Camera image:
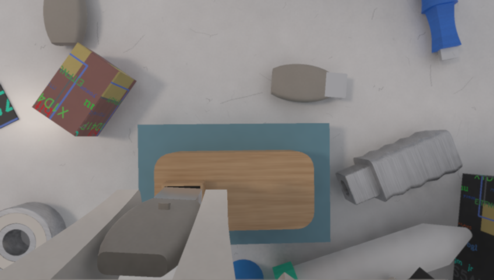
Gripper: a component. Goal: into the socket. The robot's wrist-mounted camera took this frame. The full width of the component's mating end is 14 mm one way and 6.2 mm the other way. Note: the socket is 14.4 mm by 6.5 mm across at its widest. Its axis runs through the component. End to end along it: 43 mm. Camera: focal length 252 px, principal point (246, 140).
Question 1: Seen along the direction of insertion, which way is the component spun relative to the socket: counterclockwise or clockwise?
It's spun clockwise.

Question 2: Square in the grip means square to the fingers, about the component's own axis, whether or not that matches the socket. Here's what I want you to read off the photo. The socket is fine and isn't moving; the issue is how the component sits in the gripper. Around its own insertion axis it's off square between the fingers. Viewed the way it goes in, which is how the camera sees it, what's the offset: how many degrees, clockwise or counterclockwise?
3 degrees clockwise

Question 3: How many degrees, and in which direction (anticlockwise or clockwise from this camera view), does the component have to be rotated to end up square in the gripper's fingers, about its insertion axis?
3°, anticlockwise

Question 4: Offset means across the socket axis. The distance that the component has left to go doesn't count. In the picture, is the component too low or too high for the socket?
It's too high in the picture.

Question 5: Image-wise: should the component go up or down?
Down

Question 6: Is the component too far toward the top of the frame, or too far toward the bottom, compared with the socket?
Too far toward the top

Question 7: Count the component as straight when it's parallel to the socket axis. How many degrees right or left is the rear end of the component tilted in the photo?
2° left.

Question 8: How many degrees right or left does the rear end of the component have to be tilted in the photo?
2° right.

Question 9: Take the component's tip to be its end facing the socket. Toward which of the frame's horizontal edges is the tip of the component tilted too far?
Toward the top edge

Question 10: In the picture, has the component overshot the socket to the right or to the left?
It has overshot to the right.

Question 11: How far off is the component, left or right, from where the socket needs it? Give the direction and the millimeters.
3.2 mm right
